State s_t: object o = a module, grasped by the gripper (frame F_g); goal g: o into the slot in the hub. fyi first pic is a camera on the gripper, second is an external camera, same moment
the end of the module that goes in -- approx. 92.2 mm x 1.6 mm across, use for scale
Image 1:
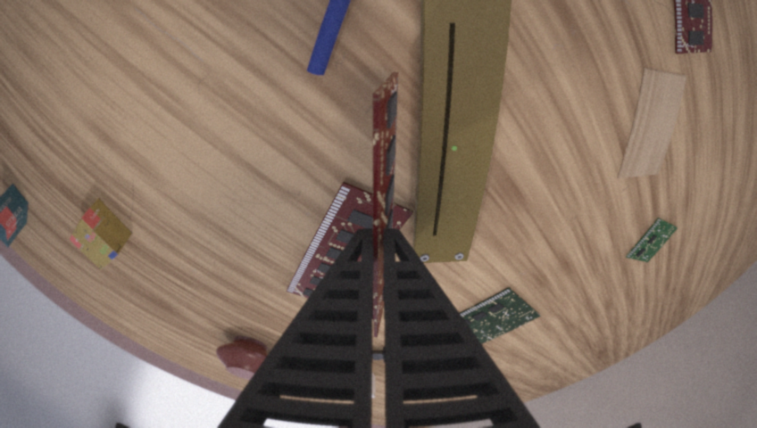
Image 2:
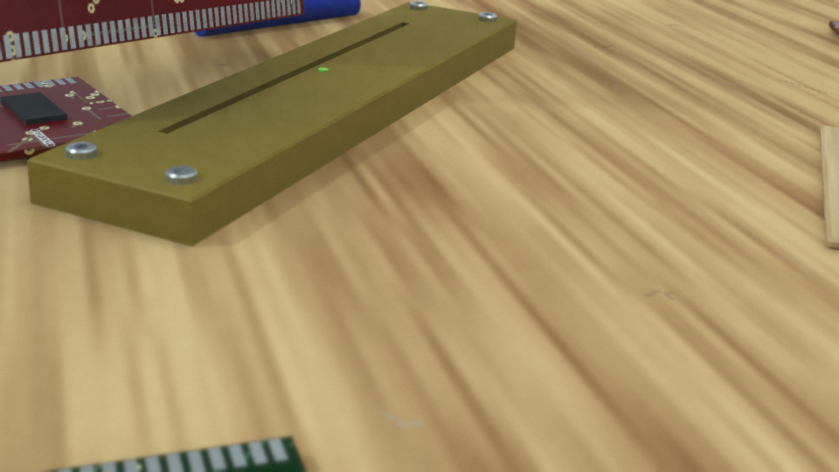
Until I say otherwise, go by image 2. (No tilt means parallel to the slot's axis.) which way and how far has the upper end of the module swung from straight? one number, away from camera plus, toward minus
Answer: +10.1°
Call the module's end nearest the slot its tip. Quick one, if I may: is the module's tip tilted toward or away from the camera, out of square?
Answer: Toward
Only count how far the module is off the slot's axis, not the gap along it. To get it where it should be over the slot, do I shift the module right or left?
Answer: right
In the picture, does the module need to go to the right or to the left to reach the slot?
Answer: It needs to go to the right.
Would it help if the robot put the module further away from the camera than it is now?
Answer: Yes
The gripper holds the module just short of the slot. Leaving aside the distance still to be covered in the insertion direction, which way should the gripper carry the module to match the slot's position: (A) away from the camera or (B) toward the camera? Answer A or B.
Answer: A
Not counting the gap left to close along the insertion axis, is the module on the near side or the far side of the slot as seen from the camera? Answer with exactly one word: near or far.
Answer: near
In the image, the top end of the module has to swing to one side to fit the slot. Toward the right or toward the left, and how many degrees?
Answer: Toward the right, 5.2°
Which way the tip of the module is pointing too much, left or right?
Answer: It points too much to the right.
